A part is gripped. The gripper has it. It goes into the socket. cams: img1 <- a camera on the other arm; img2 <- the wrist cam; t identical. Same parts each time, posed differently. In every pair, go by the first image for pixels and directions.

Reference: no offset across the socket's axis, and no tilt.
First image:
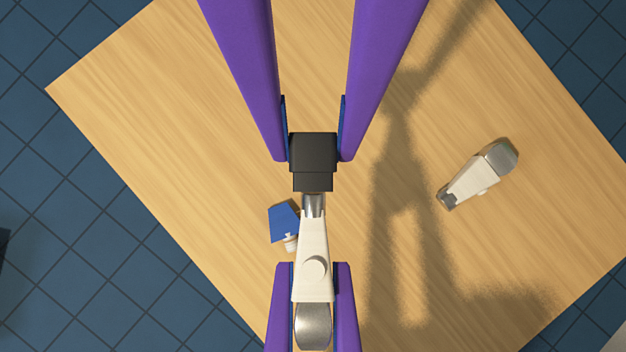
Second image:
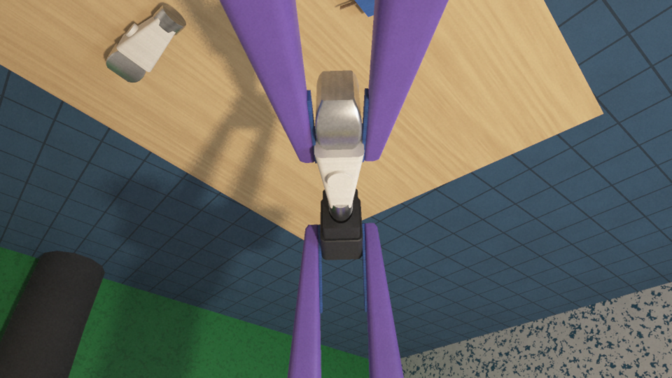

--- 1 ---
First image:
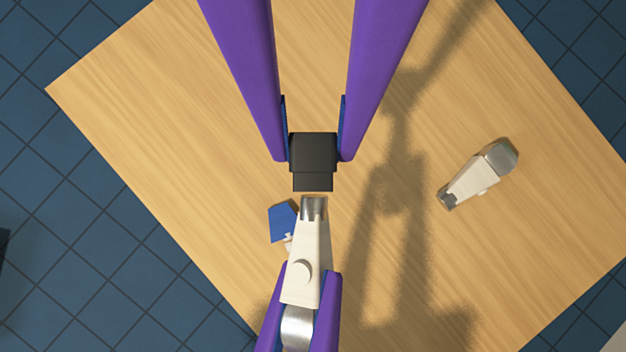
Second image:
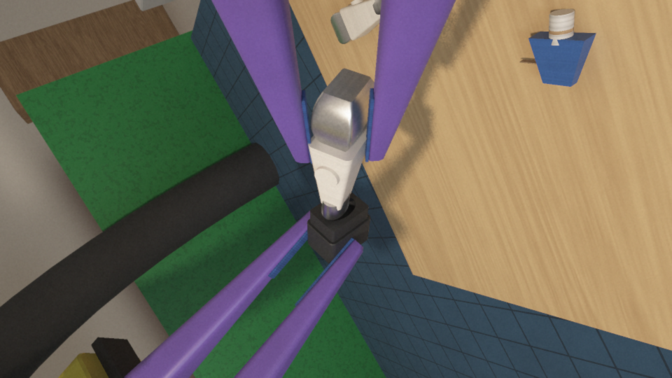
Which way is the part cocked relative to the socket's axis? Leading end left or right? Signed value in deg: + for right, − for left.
3

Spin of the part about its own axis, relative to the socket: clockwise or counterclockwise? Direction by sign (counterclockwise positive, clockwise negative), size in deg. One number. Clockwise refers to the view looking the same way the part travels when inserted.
22

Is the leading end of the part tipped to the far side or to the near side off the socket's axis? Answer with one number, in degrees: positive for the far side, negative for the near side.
0

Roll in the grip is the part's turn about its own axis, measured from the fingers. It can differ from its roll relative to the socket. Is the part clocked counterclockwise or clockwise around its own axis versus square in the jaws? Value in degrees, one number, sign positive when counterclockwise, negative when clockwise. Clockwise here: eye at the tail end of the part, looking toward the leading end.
-27
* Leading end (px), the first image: [314, 195]
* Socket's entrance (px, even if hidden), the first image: [313, 189]
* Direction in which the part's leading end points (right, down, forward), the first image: [0.05, -1.00, -0.06]

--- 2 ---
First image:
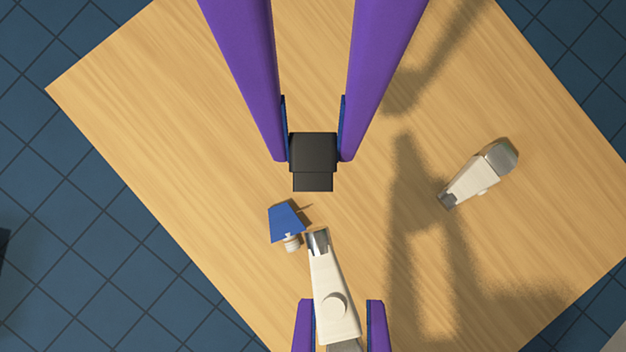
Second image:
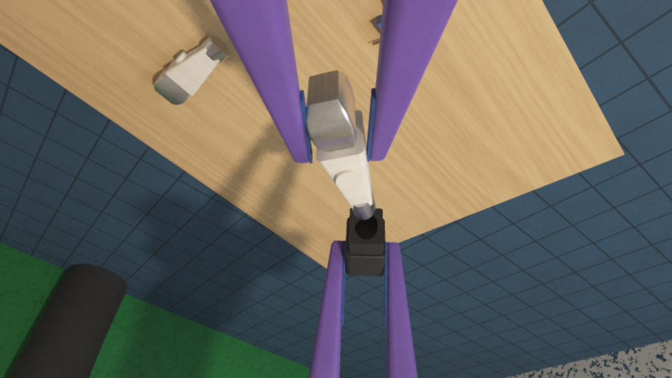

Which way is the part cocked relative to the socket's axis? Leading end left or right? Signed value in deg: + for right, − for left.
-14

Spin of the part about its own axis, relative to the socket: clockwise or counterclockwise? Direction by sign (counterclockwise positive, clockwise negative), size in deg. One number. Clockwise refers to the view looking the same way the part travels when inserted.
2

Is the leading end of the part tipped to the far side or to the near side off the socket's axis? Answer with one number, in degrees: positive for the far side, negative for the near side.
5

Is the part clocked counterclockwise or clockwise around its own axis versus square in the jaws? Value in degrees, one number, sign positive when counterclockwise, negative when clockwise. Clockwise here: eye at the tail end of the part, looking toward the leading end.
-1
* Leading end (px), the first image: [315, 229]
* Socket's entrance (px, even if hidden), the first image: [313, 189]
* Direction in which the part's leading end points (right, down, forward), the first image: [-0.24, -0.97, 0.03]
